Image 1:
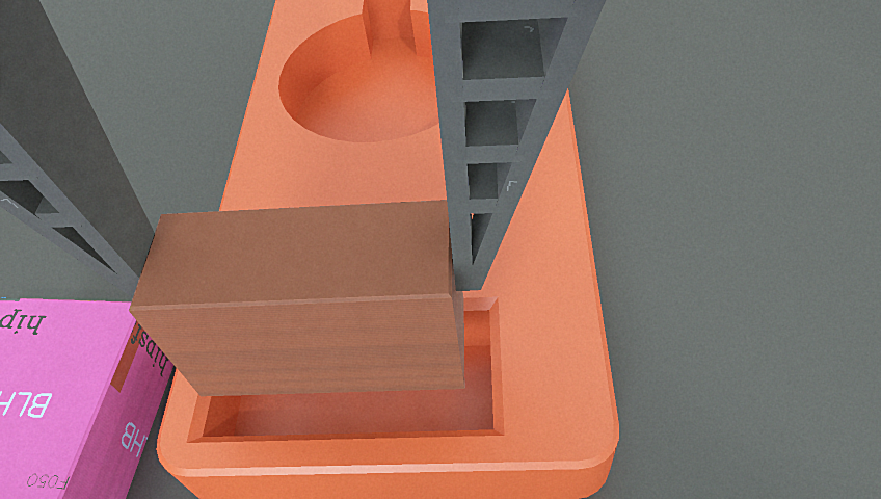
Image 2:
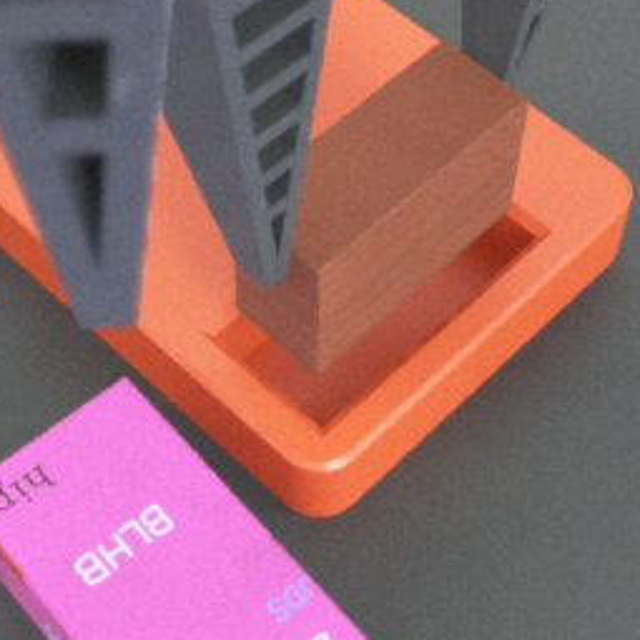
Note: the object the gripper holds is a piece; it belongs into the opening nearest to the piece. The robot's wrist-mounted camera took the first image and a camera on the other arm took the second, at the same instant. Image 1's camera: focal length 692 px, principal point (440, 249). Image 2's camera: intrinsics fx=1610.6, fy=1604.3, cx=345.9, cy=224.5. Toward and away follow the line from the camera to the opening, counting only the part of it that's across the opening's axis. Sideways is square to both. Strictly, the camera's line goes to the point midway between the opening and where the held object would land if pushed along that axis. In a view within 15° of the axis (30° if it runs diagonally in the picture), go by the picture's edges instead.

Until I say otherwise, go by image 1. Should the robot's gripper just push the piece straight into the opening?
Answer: Yes. It's lined up and straight, so push it straight in.
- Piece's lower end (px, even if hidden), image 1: (336, 347)
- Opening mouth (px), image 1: (349, 366)
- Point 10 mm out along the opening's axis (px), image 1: (339, 342)
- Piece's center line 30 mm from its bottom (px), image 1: (297, 257)
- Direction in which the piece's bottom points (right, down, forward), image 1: [0.09, 0.60, 0.79]
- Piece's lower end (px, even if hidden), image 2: (376, 259)
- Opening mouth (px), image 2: (380, 279)
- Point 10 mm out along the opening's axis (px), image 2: (382, 247)
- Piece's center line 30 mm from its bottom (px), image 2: (384, 155)
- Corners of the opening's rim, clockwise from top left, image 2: (213, 329), (431, 151), (538, 231), (322, 423)
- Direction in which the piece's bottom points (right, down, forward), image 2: [-0.03, 0.59, 0.81]
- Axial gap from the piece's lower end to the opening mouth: 7.6 mm
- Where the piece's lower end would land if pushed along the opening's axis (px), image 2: (375, 282)
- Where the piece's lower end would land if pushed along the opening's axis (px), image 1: (344, 365)
